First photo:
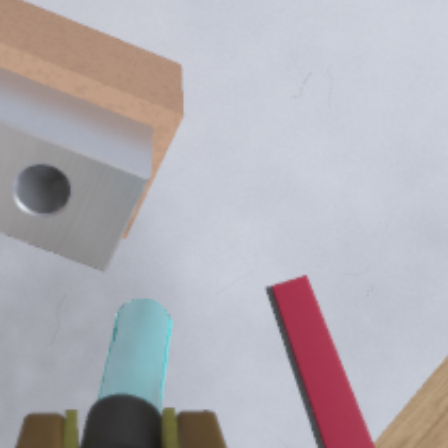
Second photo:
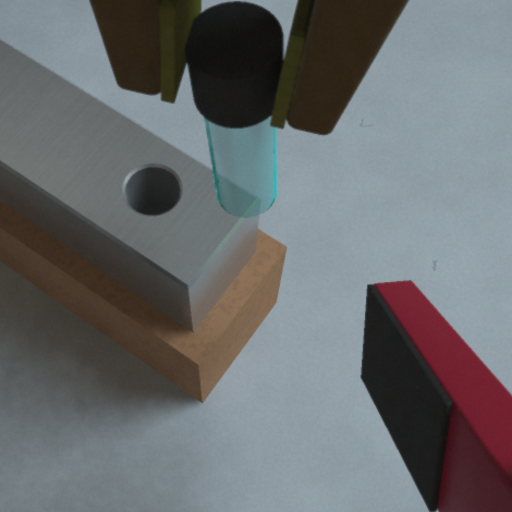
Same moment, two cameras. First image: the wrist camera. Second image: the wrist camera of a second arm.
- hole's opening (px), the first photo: [42, 190]
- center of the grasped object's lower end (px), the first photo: [144, 319]
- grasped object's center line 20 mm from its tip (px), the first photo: [131, 393]
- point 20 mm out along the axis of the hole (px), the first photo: [27, 239]
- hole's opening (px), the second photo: [152, 189]
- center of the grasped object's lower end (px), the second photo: [246, 193]
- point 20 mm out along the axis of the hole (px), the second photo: [142, 136]
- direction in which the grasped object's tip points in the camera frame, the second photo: [0.08, 0.39, 0.92]
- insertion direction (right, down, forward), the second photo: [0.00, 0.37, 0.93]
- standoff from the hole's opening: 28 mm
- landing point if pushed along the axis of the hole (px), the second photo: [242, 261]
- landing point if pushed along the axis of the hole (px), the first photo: [147, 241]
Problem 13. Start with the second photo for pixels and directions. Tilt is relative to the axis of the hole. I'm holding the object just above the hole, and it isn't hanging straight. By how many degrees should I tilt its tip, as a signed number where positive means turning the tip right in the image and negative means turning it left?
-4.3°
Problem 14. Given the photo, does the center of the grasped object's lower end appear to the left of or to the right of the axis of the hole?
right
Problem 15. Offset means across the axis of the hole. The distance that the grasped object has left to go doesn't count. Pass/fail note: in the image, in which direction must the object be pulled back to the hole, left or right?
Left
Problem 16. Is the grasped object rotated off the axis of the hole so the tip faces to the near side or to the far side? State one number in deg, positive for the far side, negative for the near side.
-1.4
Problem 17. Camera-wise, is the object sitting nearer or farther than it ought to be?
nearer
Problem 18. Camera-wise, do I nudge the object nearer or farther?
farther
